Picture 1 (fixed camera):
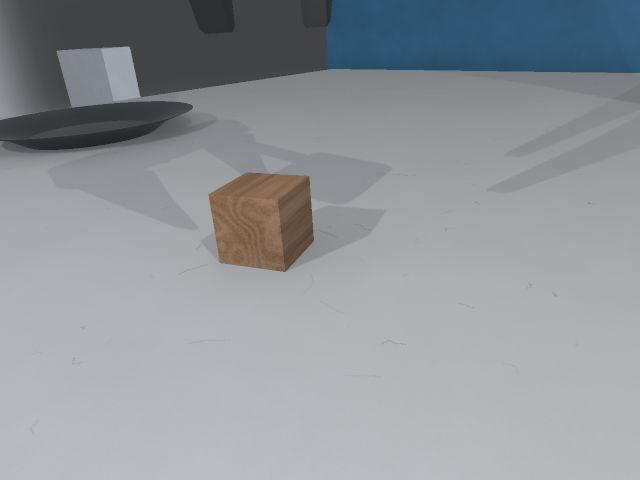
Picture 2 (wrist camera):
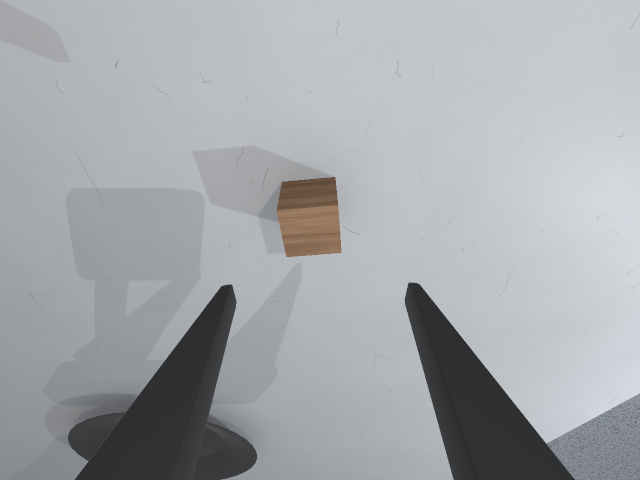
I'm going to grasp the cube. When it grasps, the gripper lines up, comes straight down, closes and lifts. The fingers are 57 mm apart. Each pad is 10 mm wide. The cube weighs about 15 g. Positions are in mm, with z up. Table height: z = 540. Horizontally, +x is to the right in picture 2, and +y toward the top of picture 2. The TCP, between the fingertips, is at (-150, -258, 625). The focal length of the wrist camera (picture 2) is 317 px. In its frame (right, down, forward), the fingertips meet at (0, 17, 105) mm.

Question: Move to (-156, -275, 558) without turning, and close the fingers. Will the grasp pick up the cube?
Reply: Yes

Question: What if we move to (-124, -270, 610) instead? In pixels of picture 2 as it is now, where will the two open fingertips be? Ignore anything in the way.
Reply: (312, 286) and (457, 284)

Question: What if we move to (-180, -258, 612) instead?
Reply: (158, 267) and (315, 265)
